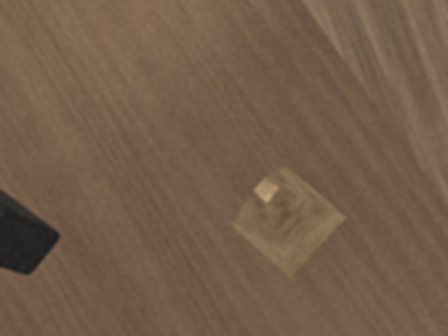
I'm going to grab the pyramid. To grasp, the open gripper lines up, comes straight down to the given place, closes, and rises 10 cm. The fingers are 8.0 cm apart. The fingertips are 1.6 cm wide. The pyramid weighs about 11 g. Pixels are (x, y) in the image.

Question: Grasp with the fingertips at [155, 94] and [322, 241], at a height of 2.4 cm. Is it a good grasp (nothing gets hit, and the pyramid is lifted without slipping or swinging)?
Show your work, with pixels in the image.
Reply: Way in: clear.
The fingers overlap it by 2.4 cm from their tips.
Width at the pads: 1.7 cm
Once gripped, the pads press on it about 15° from head-on.
Weight: about 11 g
Center of mass: [282, 212], 0.1 cm horizontally from the middle of where it's gripped
The pads can hold that.
Answer: Yes.
